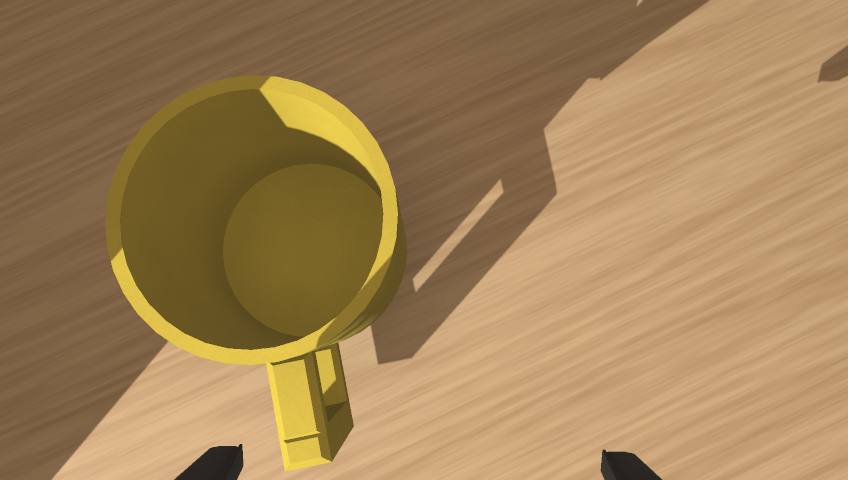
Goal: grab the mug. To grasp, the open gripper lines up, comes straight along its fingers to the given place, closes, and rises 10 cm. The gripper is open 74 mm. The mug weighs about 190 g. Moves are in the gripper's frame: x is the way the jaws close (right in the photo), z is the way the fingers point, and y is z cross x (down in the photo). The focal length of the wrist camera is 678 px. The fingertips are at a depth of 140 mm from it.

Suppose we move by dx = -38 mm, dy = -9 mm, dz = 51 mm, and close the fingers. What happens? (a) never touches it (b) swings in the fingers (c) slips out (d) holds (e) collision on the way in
d
